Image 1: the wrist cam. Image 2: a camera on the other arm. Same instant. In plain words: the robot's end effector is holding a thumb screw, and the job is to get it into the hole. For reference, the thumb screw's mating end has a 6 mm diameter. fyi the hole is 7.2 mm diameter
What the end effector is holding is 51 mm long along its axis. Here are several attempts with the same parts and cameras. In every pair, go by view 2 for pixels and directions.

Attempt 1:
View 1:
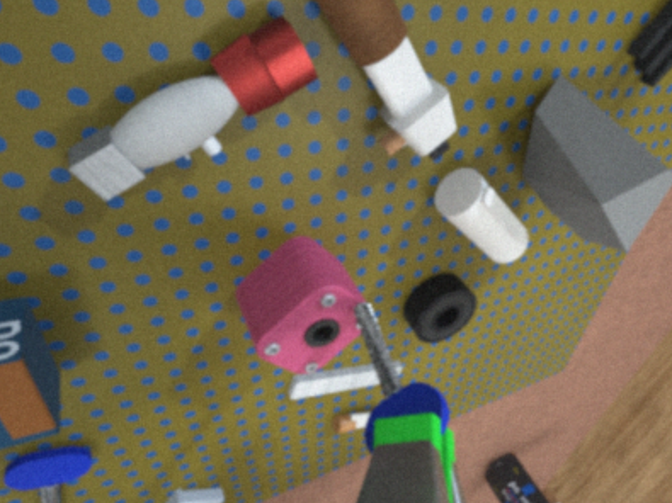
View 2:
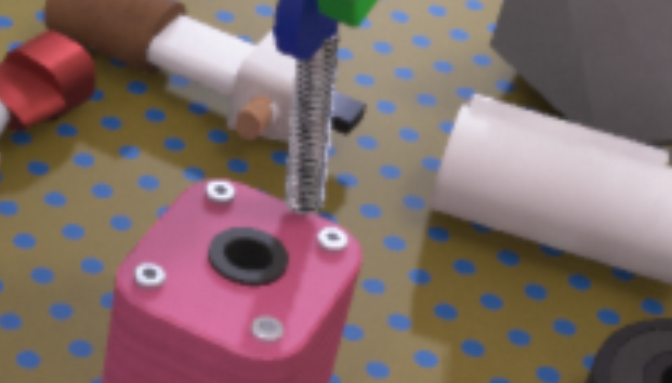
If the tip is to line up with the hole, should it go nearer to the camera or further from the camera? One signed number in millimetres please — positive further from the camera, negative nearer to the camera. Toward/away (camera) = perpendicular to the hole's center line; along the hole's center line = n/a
-14
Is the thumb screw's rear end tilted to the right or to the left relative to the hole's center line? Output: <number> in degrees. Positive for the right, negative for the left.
-5.6
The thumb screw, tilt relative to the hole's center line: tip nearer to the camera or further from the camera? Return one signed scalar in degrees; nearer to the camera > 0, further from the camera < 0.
-6.2
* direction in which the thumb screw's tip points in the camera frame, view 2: [0.04, 0.69, 0.73]

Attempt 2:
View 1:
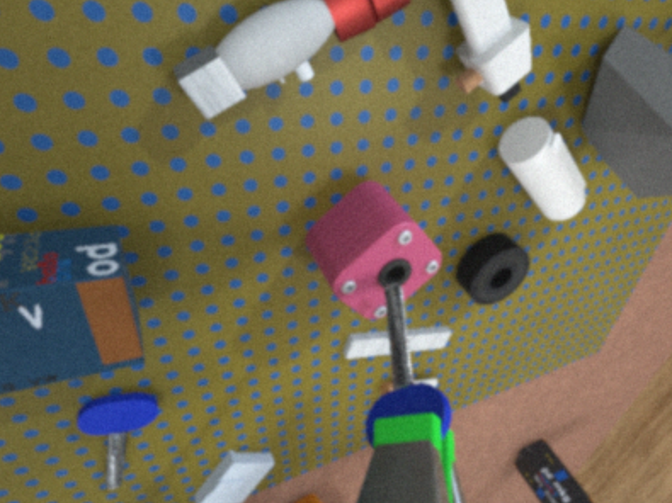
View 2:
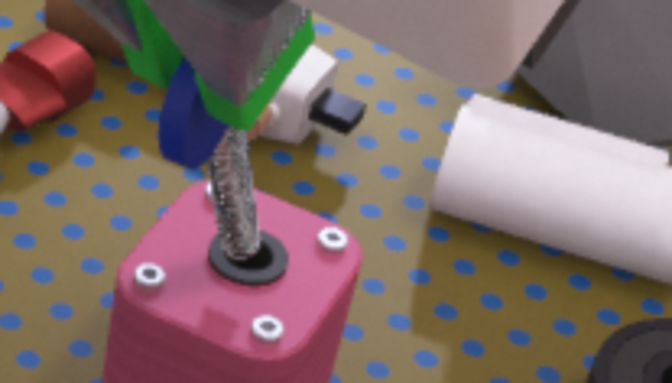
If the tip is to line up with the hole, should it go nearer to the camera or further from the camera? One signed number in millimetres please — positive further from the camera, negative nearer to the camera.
3
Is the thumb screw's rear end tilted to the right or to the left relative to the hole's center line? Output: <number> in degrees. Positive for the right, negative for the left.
-9.4
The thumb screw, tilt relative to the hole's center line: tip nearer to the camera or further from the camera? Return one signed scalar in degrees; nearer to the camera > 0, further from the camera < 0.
-21.8
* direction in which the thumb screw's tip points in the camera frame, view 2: [0.16, 0.48, 0.86]
